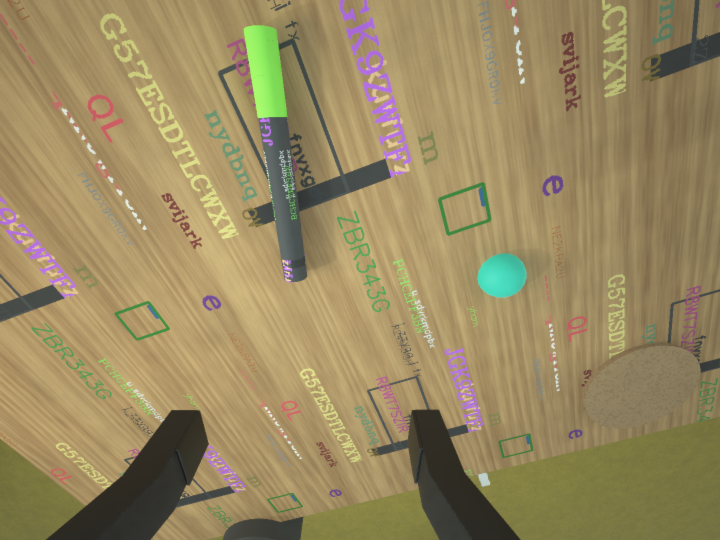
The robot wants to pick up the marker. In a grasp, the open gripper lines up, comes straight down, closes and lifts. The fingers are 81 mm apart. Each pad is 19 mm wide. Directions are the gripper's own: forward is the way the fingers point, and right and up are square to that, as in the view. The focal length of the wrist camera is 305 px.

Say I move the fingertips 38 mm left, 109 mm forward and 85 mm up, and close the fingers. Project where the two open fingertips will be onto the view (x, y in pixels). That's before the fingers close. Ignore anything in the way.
(194, 169) and (329, 172)

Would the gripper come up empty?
No

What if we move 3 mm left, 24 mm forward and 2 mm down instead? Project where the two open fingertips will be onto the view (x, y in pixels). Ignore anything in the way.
(221, 384) and (393, 384)

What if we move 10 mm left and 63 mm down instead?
(207, 519) and (376, 517)

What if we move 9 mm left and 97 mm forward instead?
(253, 302) and (371, 303)

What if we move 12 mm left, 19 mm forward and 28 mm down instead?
(207, 432) and (372, 432)
